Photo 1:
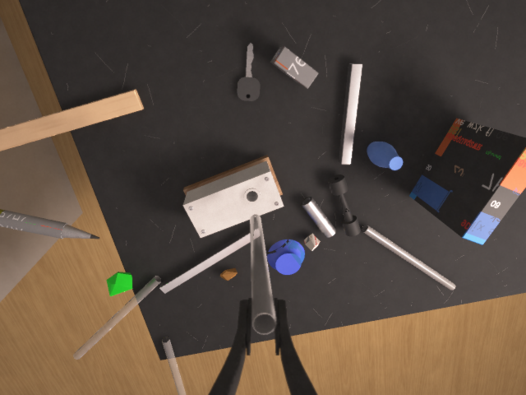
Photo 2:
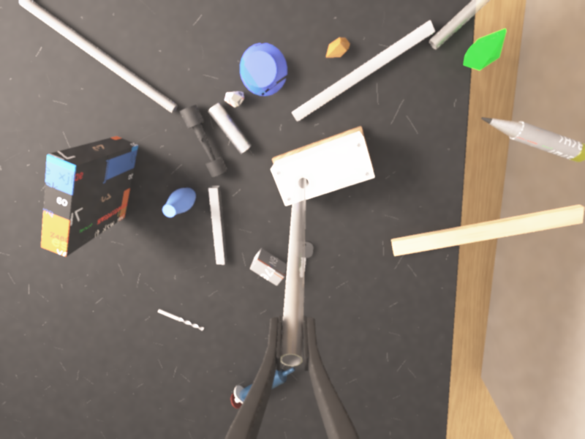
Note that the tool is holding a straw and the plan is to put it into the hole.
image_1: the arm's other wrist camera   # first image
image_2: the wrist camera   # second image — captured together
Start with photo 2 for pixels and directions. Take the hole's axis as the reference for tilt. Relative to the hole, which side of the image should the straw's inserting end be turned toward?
Right
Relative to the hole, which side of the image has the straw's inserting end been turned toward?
Left
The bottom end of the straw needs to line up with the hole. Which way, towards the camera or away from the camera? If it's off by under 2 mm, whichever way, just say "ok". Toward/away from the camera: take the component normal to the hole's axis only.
away
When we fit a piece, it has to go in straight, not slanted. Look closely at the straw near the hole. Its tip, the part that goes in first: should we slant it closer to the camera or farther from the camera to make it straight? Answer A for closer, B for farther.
B
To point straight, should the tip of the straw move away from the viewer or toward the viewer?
away
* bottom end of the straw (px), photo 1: (255, 219)
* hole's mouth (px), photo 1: (252, 196)
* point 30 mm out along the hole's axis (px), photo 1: (254, 210)
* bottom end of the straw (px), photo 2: (300, 180)
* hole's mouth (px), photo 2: (303, 183)
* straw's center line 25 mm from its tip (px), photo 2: (299, 196)
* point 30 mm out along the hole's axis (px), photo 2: (301, 193)
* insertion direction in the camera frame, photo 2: [0.09, -0.40, 0.91]
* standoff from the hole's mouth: 27 mm
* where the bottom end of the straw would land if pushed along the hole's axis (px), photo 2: (302, 172)
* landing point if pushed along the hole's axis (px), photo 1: (253, 206)
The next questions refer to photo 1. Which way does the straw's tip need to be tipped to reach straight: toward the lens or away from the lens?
Toward the lens, by 12.6°.
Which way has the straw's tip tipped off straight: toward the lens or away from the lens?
Away from the lens, by 12.6°.
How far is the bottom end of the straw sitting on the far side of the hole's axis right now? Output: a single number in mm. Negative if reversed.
11
